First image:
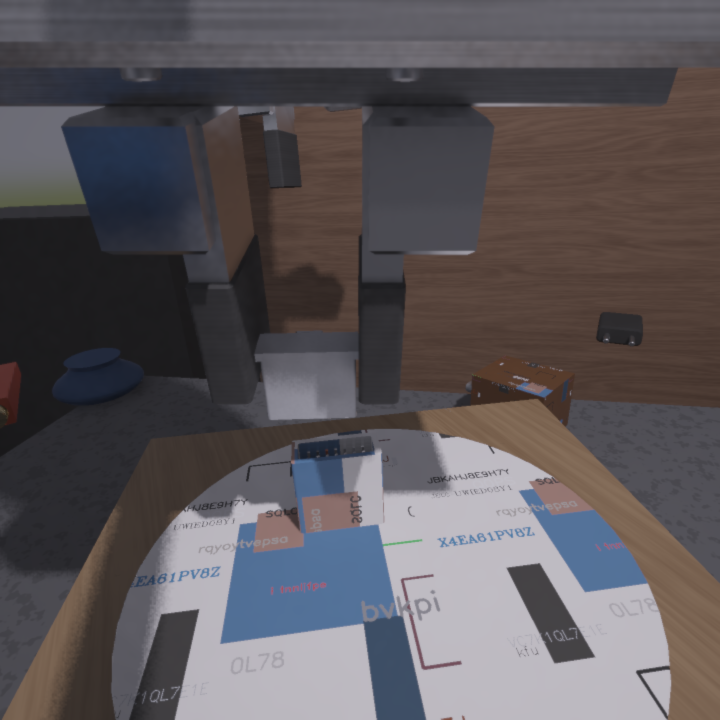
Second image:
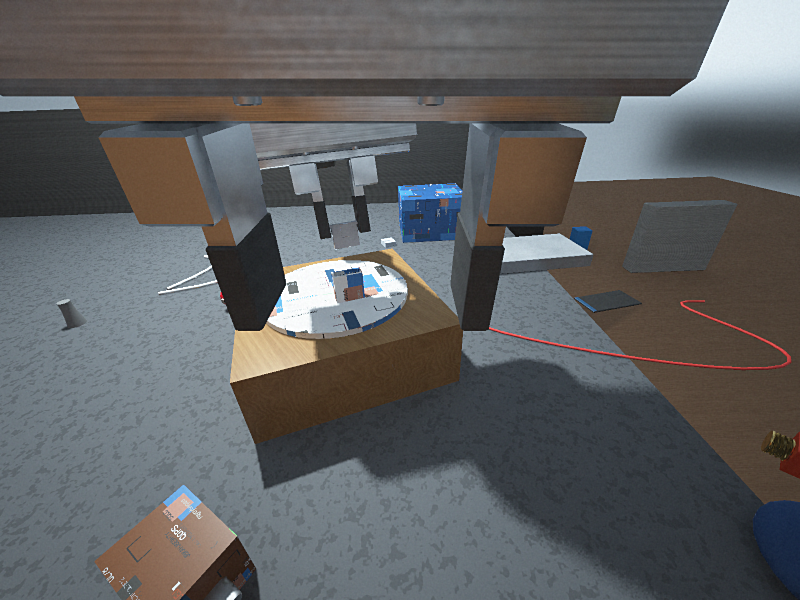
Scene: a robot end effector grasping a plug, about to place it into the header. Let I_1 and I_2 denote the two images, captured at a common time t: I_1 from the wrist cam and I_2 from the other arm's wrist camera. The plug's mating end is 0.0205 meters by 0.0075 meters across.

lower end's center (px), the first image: (313, 409)
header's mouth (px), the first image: (335, 447)
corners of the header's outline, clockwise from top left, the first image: (297, 443), (371, 435), (375, 451), (297, 459)
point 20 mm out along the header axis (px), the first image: (330, 381)
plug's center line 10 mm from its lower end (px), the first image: (310, 375)
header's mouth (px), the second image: (346, 272)
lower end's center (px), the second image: (347, 246)
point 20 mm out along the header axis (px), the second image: (343, 249)
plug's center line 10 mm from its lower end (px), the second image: (345, 234)
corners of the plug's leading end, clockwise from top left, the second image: (334, 248), (359, 243), (360, 245), (335, 249)
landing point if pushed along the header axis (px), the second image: (349, 266)
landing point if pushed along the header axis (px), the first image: (319, 470)
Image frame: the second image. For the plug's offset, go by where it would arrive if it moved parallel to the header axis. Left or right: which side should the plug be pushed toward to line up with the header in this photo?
left
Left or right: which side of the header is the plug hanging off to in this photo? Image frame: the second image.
right
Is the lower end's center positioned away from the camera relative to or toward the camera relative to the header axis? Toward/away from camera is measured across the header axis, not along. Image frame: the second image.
away
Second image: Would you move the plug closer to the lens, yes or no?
Yes
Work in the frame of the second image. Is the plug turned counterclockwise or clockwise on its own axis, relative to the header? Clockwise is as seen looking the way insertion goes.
clockwise
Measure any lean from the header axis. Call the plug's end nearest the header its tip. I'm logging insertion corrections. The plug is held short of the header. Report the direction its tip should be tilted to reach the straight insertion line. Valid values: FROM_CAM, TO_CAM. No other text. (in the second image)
FROM_CAM
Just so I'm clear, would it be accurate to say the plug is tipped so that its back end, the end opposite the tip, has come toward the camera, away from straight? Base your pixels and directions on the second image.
No
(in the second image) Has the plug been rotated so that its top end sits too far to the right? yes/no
no
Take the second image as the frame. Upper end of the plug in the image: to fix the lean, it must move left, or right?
right
